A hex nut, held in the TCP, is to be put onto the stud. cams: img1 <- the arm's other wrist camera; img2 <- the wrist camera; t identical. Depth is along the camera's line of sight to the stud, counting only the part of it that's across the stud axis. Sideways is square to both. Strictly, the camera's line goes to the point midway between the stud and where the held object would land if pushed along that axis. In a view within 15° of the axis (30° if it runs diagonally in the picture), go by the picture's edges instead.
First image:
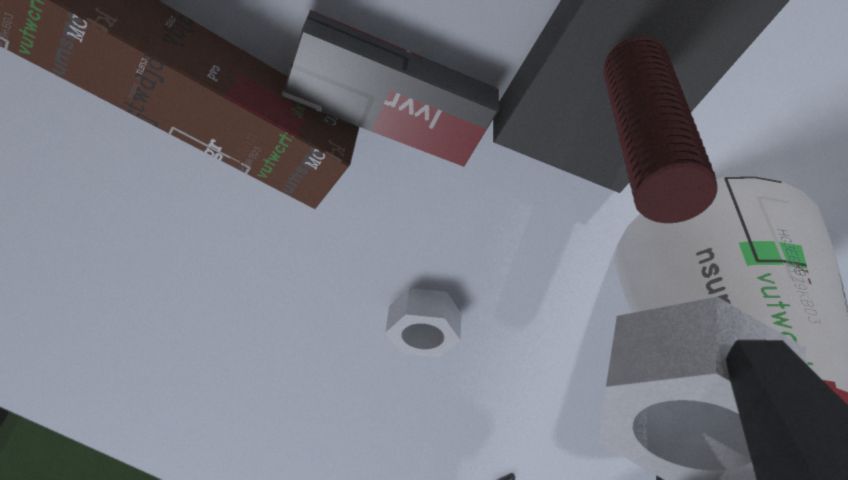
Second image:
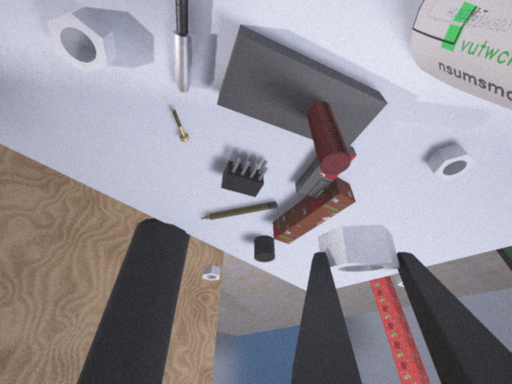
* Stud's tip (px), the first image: [676, 196]
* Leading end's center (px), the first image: [698, 360]
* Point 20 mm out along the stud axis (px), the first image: [699, 272]
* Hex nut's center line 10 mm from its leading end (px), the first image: [696, 415]
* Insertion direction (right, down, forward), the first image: [0.07, -0.71, 0.70]
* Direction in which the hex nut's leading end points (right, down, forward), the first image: [0.32, -0.66, 0.68]
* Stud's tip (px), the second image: [335, 164]
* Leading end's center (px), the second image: [354, 234]
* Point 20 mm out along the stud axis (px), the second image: [345, 194]
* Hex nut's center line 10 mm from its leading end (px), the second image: [358, 259]
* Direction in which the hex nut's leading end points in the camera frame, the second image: [0.01, -0.90, 0.44]
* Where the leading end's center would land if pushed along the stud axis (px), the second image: [334, 170]
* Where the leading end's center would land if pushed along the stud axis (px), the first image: [653, 196]

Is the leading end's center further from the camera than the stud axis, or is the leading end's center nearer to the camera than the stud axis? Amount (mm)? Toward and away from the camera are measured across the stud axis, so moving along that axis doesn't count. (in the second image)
Further, 4.0 mm

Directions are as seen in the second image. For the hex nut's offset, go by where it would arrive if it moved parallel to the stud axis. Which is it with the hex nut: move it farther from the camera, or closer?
Move it closer to the camera, 4.0 mm.

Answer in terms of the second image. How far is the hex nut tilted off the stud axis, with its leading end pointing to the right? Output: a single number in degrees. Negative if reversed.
+7

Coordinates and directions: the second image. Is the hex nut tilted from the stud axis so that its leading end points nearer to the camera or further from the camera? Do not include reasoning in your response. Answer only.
Nearer

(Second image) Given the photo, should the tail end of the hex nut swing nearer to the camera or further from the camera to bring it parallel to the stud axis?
Nearer
